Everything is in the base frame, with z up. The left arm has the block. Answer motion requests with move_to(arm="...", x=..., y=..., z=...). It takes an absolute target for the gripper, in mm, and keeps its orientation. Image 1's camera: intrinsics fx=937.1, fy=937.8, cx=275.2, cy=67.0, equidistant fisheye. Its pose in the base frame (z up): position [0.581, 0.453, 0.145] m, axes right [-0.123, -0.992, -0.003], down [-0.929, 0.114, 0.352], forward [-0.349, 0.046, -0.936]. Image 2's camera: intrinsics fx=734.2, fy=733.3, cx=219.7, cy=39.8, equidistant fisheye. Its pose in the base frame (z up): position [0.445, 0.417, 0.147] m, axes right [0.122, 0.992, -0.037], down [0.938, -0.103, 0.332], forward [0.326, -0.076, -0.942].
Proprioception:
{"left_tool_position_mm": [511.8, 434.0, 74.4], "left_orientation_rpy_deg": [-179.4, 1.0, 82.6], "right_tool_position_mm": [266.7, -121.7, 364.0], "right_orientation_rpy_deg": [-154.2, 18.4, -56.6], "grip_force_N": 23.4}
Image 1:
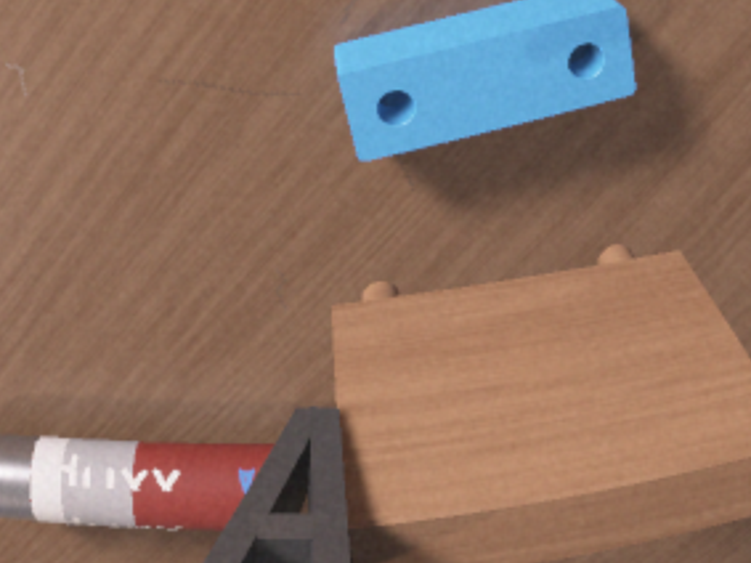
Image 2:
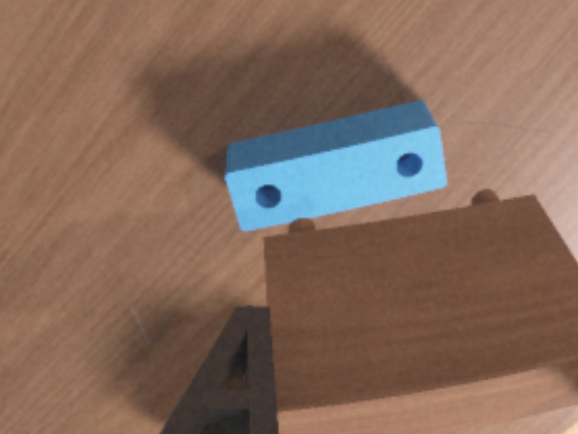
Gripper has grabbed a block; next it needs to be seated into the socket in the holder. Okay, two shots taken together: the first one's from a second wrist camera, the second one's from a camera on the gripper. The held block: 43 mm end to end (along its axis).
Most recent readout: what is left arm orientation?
[-179.4, 1.0, 82.6]
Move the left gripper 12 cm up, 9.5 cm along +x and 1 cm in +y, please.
move_to(arm="left", x=606.8, y=444.0, z=194.4)
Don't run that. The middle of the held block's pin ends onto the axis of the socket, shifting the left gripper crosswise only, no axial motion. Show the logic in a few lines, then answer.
Now at [511.8, 434.0, 74.4]
Move by [12.4, -6.3, 0.0]
x: 511.8 + 12.4 = 524.2
y: 434.0 - 6.3 = 427.7
z: 74.4 + 0.0 = 74.4
So: move_to(arm="left", x=524.2, y=427.7, z=74.4)
